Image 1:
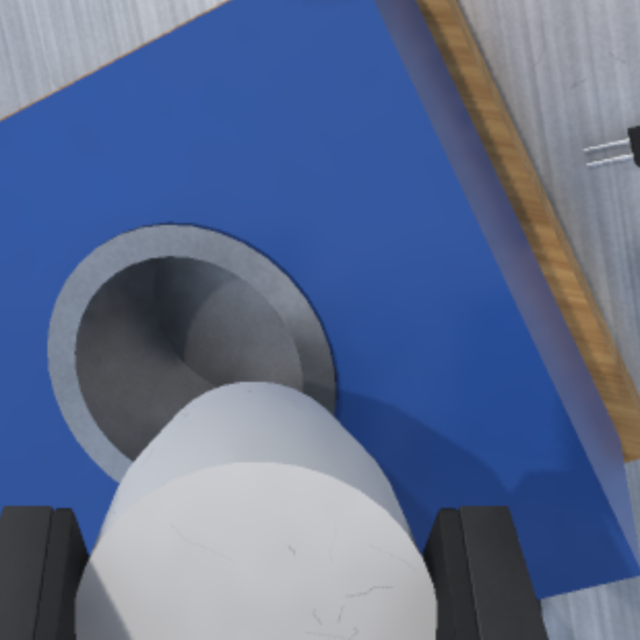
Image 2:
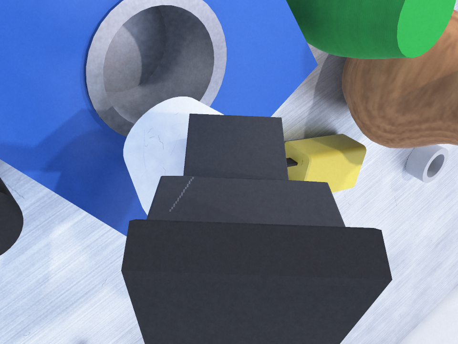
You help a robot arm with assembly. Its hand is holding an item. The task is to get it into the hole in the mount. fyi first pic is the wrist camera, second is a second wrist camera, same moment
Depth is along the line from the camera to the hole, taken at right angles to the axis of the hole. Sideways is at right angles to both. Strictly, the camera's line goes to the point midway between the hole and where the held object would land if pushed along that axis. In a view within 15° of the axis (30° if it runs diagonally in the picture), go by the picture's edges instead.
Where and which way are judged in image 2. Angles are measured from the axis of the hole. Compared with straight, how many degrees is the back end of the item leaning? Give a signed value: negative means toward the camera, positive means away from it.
+15°
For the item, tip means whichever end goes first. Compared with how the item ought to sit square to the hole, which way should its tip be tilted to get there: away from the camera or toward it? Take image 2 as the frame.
Away from the camera
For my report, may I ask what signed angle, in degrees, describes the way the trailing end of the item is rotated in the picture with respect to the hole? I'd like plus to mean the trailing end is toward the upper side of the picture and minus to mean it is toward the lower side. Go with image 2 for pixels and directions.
-8°
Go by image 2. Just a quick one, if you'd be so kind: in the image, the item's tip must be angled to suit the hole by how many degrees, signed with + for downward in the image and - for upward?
+8°
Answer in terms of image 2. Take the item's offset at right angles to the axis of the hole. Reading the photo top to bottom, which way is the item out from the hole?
Toward the bottom
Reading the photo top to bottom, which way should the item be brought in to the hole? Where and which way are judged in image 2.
Toward the top
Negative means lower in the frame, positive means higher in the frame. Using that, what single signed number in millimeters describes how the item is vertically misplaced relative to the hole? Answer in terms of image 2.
-13.9 mm
